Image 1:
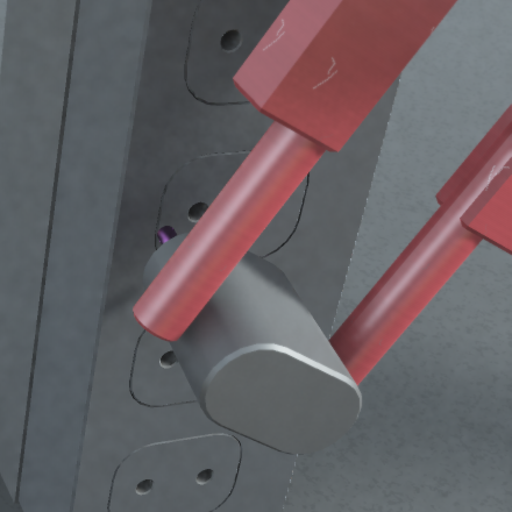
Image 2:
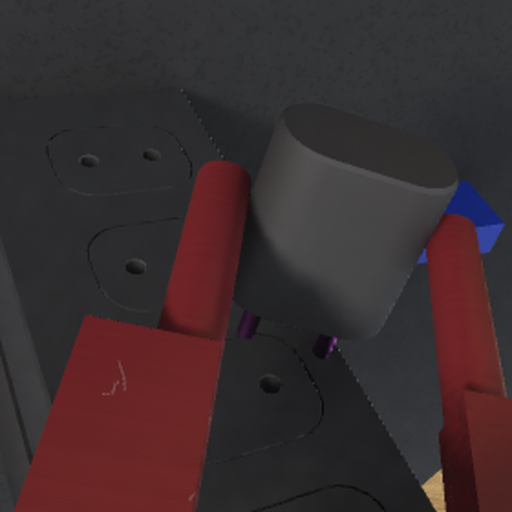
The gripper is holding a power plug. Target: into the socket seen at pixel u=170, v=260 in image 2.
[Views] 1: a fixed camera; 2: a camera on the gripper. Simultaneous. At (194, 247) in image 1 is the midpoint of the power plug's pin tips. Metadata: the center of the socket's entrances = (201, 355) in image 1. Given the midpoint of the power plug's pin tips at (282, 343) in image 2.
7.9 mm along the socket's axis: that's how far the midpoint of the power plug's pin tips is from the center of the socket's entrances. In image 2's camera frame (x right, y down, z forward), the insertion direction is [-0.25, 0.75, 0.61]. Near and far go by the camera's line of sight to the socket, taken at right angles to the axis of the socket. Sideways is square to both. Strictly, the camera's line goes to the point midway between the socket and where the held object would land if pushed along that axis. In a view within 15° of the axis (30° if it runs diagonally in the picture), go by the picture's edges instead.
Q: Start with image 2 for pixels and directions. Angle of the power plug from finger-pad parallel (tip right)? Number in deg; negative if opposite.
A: -5
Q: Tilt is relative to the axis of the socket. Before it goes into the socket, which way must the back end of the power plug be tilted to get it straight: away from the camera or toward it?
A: The back end must be tilted 4° toward the camera.
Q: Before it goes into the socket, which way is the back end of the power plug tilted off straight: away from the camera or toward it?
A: The back end is tilted 4° away from the camera.
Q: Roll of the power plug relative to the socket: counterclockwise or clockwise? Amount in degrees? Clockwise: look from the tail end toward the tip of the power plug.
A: 29° clockwise
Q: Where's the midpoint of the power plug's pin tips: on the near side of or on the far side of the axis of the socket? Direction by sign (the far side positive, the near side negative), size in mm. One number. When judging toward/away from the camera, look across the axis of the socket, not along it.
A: -28
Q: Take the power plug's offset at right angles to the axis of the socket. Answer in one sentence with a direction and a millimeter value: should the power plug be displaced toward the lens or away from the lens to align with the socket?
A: It should be displaced 28 mm away from the lens.
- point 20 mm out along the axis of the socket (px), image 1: (235, 401)
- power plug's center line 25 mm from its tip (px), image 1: (229, 307)
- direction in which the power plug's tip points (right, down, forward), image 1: [-0.20, -0.55, 0.81]
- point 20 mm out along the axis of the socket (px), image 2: (179, 204)
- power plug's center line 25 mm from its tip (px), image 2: (317, 267)
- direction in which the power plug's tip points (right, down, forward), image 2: [-0.35, 0.77, 0.54]
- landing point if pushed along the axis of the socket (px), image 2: (276, 364)
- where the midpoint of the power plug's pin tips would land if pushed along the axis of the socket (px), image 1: (181, 230)
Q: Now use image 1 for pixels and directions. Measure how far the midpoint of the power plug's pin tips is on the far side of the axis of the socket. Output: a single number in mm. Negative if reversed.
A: -40
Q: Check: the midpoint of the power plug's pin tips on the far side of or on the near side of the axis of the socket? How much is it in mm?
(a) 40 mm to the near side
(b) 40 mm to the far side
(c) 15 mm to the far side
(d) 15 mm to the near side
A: a
